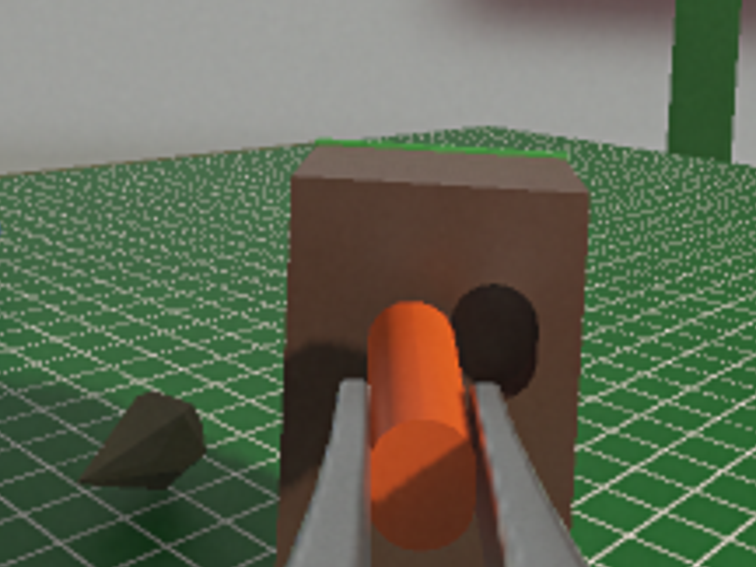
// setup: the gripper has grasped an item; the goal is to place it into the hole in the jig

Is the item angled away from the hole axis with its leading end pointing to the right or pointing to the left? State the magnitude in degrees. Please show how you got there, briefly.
Leading end at (410, 357)
30 mm back along its center line: (420, 464)
If it were straight, that would be at (402, 433)
The difference has a component of 16.4 px to the right
At about 7.29 px/mm, that's 16.4 / 7.29 = 2.2 mm
Its back end leans asin(2.2 / 30) = 4° that way, so its leading end points to the left
So: 4° left

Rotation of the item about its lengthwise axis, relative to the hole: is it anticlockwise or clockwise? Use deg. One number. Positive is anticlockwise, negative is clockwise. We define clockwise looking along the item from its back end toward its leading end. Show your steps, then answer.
Across its leading end, its midline runs from (367, 356) to (453, 357)
Matched to the hole, that would run from (367, 355) to (453, 358)
So it's rolled about 1° anticlockwise
So: +1

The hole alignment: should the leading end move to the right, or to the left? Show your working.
Leading end at (410, 357), hole at (493, 342)
Gap along the axis ≈ 7.6 mm
Pushed straight in, it lands at (411, 341)
Its miss has a component of 81.9 px to the left
Scale that way ≈ 5.83 px/mm
Offset = 81.9 / 5.83 = 14.0 mm
So: right

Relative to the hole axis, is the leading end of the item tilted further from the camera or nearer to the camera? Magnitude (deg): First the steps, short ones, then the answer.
Leading end at (410, 357)
30 mm back along its center line: (420, 464)
If it were straight, that would be at (402, 433)
The difference has a component of 32.9 px further from the camera
At about 7.13 px/mm, that's 32.9 / 7.13 = 4.6 mm
Its back end leans asin(4.6 / 30) = 9° that way, so its leading end points nearer to the camera
So: 9° nearer

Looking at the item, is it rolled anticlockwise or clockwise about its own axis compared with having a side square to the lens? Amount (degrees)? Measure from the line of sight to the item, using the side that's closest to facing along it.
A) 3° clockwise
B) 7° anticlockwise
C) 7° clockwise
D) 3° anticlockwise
C

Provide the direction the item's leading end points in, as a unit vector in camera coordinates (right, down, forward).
[0.01, -0.20, 0.98]

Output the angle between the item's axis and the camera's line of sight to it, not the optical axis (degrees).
28

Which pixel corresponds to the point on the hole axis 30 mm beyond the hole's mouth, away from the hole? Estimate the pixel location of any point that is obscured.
(503, 412)
